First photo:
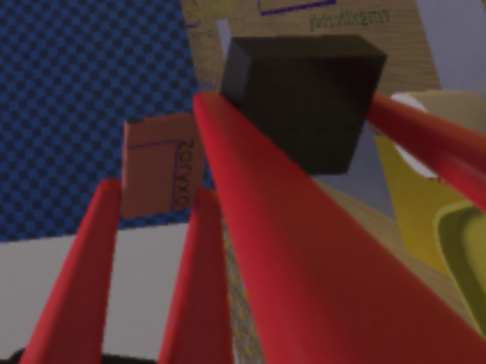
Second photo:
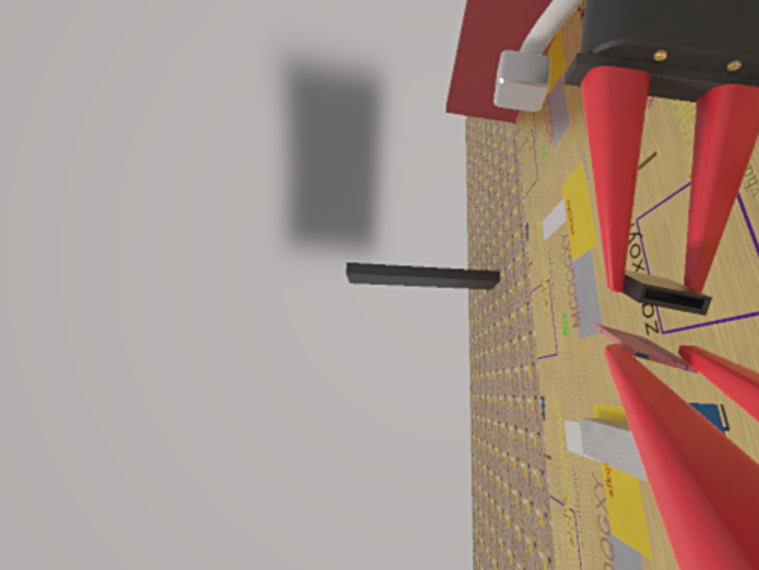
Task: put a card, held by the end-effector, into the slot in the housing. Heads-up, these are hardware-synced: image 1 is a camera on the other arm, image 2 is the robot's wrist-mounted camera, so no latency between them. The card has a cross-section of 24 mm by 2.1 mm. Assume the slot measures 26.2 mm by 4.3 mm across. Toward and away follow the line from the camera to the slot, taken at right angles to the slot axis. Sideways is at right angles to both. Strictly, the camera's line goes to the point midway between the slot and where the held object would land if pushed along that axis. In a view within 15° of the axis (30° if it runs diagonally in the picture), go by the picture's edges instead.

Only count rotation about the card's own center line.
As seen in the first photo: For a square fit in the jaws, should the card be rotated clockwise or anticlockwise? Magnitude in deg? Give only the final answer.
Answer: Clockwise, 16°
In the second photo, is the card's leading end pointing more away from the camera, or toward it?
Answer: Away
